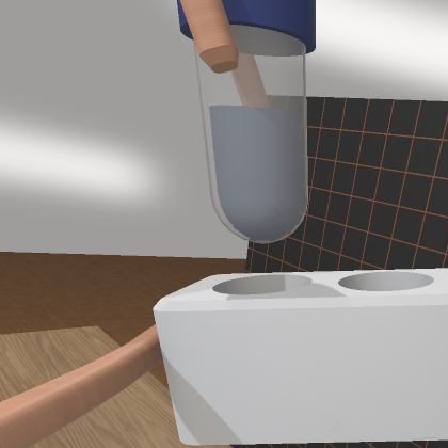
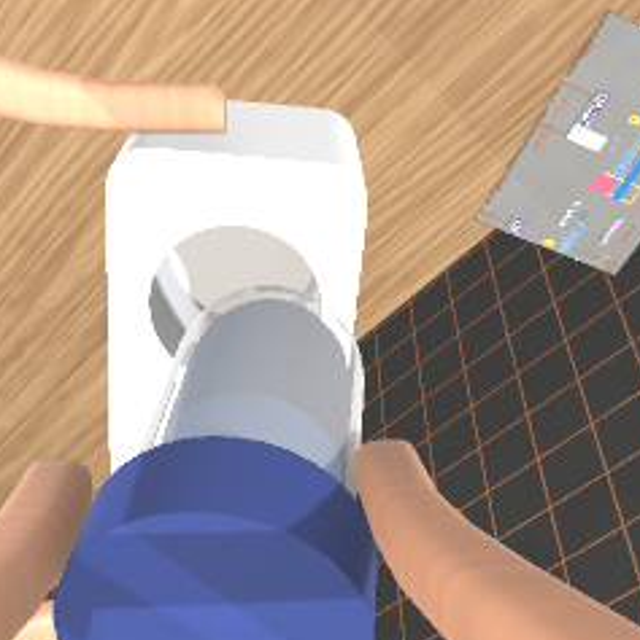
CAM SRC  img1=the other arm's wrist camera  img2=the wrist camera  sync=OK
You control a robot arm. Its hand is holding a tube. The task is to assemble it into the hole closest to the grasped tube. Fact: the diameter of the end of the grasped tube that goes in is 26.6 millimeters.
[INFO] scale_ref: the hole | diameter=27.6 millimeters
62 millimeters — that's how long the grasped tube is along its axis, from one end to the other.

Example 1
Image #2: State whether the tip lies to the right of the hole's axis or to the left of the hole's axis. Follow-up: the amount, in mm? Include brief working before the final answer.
Tip at (278, 335), hole at (235, 308)
Gap along the axis ≈ 11.2 mm
Pushed straight in, it lands at (279, 306)
Its miss has a component of 43.7 px to the right
Scale that way ≈ 6.3 px/mm
Offset = 43.7 / 6.3 = 6.9 mm
Answer: right, 6.9 mm

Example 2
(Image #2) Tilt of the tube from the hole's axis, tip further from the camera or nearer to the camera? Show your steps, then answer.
If it were straight, the tube would be seen about 25° from end-on
It's seen about 29° from end-on
Its tail end leans 29 - 25 = 4° further from the camera, so its tip points nearer to the camera
Answer: nearer

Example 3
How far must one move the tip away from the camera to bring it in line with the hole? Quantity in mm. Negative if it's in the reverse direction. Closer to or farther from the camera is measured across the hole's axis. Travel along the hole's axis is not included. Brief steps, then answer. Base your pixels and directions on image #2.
Image #2: tip at (278, 335), hole at (235, 308)
Image #1: tip at (263, 241), hole at (263, 283)
Let g be the gap along the axis, d the offset away from image #2's camera, and s the offset to the right in image #2
s ≈ 6.9 mm
In image #2 it looks 3.2 mm out along the axis: 0.39 g + 0.92 d - 0.05 s = 3.2
In image #1 it looks 12.3 mm out along the axis: 0.98 g - 0.06 d + 0.18 s = 12.3
Solving: g = 11.2 mm, d = -0.9 mm
Answer: +0.9

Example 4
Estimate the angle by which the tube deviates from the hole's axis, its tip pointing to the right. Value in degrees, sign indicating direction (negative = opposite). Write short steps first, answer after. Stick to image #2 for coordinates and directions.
Tip at (278, 335)
50 mm back along its center line: (230, 555)
If it were straight, that would be at (271, 529)
The difference has a component of 38.2 px to the left
At about 9.28 px/mm, that's 38.2 / 9.28 = 4.1 mm
Its tail end leans asin(4.1 / 50) = 5° that way, so its tip points to the right
Answer: +5
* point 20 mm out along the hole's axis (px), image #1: (255, 211)
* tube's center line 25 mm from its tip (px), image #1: (257, 150)
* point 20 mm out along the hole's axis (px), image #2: (228, 363)
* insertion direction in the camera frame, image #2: [-0.03, -0.50, 0.87]
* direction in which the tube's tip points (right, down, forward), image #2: [0.06, -0.56, 0.83]
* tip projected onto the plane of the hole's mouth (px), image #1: (267, 278)

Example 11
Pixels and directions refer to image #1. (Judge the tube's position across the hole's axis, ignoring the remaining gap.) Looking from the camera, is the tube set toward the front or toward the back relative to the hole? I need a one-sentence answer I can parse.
It is set toward the back.

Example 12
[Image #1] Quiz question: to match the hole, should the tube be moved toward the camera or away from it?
Toward it
